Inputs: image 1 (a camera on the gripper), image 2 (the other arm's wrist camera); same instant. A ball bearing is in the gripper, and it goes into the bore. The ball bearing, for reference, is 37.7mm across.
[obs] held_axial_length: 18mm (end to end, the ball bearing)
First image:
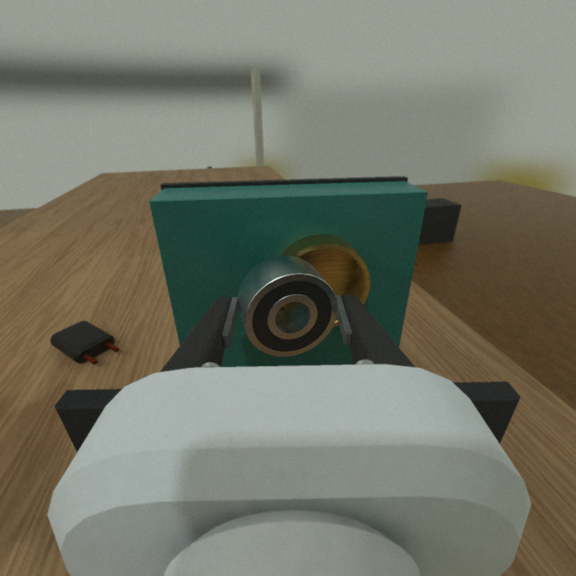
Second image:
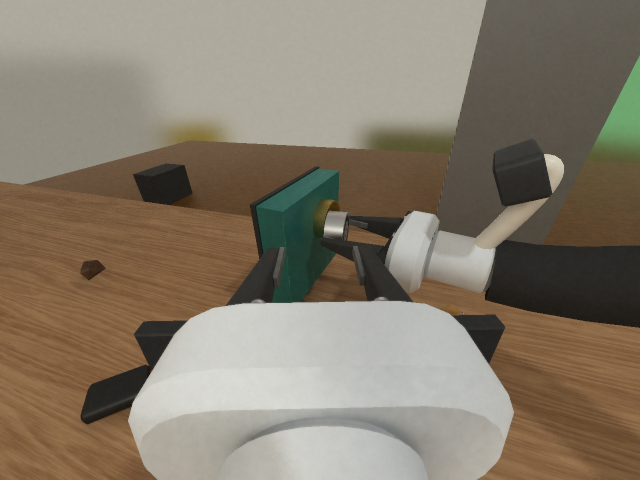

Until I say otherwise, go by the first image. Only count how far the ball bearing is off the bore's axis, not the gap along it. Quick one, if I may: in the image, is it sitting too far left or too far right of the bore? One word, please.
left
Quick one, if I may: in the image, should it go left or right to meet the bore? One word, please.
right
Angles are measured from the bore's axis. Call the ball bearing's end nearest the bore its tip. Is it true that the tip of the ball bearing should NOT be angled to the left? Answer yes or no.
yes
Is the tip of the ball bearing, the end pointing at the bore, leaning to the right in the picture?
No
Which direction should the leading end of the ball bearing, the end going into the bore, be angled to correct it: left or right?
right
